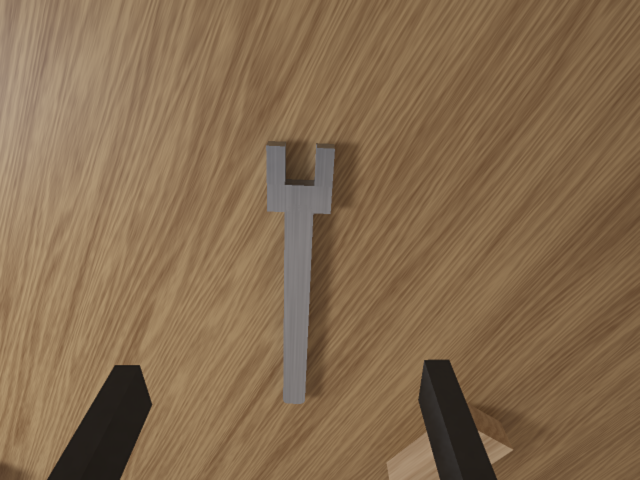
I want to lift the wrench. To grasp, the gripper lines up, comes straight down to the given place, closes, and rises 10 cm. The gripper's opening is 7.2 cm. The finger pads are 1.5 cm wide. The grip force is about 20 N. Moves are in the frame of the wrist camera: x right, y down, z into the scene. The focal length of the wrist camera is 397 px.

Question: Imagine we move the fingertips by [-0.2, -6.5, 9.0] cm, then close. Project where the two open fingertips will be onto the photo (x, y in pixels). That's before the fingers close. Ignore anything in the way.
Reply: [223, 184] and [369, 182]

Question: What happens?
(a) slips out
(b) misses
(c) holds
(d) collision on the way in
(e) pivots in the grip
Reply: c

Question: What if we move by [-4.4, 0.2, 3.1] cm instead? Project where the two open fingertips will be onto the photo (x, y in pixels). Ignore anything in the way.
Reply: [57, 358] and [269, 354]

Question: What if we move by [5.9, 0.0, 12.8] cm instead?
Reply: [343, 304] and [466, 302]
